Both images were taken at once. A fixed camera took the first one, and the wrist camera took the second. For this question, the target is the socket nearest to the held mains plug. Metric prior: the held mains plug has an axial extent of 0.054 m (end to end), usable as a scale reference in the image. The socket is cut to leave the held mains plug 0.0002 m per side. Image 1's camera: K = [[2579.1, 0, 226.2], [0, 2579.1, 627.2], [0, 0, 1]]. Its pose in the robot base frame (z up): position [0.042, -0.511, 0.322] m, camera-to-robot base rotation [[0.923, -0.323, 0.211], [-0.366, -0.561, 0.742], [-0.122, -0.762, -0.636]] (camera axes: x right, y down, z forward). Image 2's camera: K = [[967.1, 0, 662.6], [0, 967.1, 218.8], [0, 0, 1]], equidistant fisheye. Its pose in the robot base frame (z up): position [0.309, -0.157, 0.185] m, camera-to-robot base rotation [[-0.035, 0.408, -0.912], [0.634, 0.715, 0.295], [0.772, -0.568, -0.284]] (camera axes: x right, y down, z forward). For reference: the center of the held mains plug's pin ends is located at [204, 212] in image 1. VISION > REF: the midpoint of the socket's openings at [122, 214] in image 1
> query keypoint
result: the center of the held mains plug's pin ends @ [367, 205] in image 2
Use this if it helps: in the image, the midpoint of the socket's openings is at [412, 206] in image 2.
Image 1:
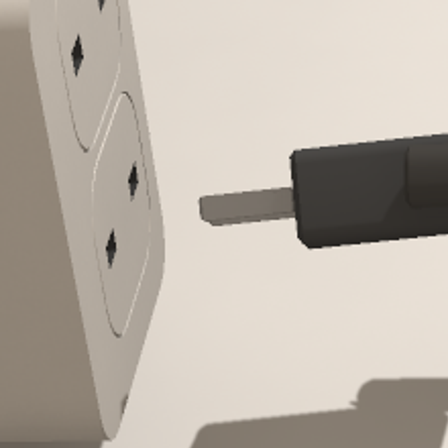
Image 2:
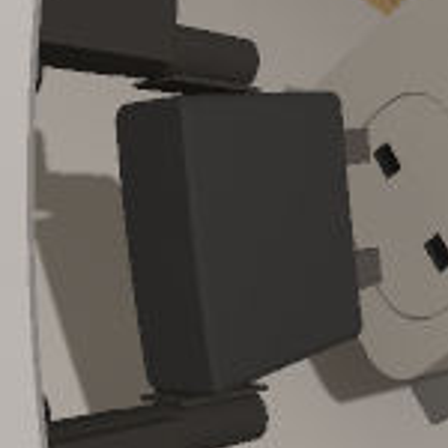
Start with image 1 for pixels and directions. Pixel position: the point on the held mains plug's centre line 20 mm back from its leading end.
[321, 199]

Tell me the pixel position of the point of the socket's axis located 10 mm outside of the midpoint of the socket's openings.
[179, 212]

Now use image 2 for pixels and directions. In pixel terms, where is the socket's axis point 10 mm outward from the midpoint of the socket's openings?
[381, 205]

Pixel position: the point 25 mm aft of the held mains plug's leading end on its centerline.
[284, 223]

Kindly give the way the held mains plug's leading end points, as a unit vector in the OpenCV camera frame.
[0.26, -0.13, 0.96]

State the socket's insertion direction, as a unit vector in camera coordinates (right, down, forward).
[0.35, 0.00, 0.94]

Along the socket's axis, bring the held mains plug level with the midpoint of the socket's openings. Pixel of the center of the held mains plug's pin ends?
[411, 206]

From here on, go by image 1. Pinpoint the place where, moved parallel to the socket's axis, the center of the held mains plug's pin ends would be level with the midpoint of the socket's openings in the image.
[122, 214]

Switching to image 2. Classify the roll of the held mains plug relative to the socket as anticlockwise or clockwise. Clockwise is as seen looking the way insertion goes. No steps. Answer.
clockwise

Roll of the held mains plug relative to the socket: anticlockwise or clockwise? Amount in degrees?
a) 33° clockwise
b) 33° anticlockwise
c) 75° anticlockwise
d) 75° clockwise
a

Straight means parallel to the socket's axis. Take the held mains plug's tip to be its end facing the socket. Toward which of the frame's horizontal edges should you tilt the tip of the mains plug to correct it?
Toward the bottom edge

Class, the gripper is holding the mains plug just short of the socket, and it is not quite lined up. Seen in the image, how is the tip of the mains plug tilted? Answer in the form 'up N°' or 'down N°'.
up 7°

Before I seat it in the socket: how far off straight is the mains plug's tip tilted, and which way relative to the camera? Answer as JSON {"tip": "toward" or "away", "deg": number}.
{"tip": "away", "deg": 5}

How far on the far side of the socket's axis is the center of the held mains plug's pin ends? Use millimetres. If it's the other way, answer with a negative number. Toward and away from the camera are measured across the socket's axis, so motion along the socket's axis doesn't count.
0
